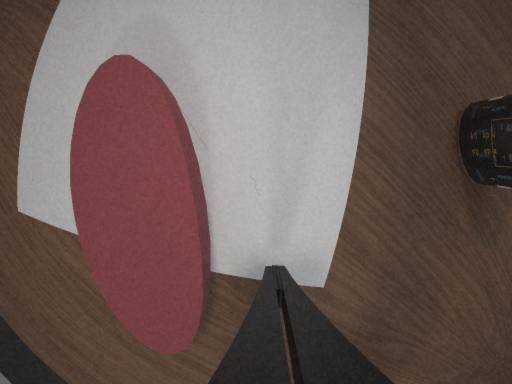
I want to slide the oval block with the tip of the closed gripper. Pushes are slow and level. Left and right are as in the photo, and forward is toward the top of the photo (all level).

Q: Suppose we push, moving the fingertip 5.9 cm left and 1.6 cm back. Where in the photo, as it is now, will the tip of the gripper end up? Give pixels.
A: [176, 294]

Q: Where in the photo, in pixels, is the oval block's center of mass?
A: [137, 215]

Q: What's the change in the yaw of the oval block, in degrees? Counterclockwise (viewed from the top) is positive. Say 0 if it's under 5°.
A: -16
